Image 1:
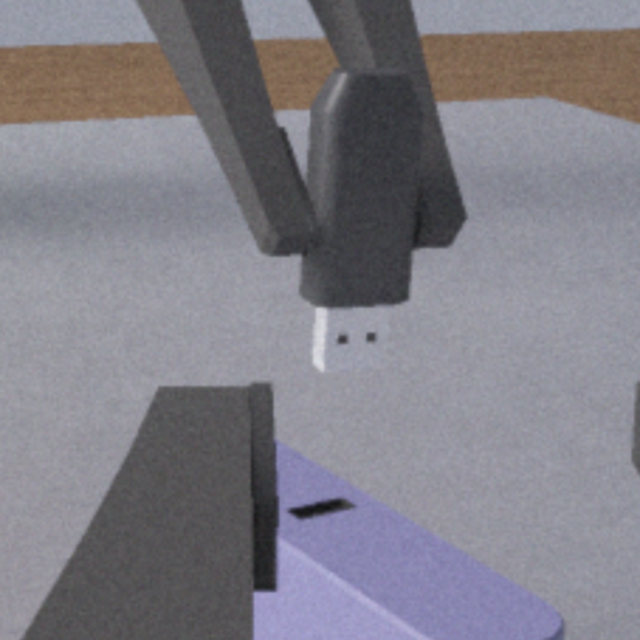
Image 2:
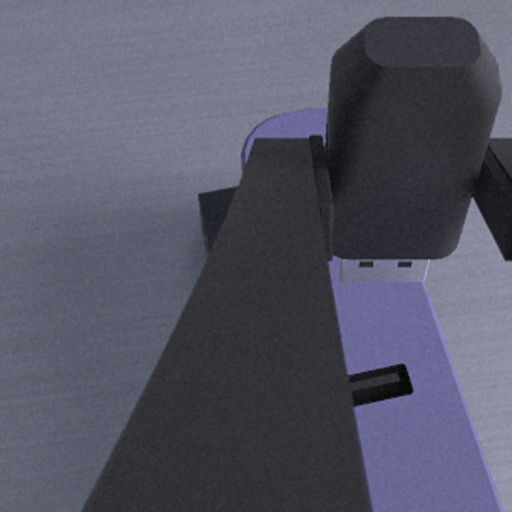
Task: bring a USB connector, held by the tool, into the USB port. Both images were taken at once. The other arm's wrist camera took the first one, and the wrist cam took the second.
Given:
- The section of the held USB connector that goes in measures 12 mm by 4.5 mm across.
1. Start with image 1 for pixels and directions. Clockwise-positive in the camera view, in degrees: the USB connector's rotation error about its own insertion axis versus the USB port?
12°
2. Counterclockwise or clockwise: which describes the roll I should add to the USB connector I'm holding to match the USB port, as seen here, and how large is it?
Counterclockwise, 12°.
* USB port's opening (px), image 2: [372, 386]
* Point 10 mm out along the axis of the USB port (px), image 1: [324, 456]
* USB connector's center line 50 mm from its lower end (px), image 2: [421, 45]
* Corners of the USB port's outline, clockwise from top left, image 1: [283, 509], [341, 496], [359, 507], [300, 520]
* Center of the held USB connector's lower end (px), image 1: [349, 365]
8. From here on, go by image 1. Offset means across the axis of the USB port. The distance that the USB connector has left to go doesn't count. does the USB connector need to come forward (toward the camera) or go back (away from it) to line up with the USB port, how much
back, 5.3 mm
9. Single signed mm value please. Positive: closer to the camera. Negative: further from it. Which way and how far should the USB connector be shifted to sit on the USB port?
-5.3
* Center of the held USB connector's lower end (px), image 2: [380, 268]
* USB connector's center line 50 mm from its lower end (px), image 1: [370, 74]
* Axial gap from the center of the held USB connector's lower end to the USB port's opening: 28.8 mm
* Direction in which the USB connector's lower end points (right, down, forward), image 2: [0.00, 0.63, 0.78]
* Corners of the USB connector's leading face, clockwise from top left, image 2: [338, 254], [421, 254], [424, 283], [339, 283]
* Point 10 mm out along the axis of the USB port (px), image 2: [377, 362]
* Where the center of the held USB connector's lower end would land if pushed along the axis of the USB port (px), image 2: [365, 349]
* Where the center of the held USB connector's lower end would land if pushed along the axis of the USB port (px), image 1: [338, 522]
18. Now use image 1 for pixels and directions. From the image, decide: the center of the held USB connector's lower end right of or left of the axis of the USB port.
Right
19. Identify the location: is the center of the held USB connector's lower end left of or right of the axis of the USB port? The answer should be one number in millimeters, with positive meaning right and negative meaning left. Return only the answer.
3.2
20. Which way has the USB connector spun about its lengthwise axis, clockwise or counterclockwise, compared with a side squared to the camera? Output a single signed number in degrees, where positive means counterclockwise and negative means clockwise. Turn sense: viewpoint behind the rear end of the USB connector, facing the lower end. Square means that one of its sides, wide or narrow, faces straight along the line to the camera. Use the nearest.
25
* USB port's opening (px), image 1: [321, 508]
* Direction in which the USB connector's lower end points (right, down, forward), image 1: [-0.05, 0.96, 0.27]
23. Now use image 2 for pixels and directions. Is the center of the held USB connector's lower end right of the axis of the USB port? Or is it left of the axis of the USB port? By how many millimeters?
Left, 2.2 mm
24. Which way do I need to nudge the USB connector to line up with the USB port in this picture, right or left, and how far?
Right, 2.2 mm
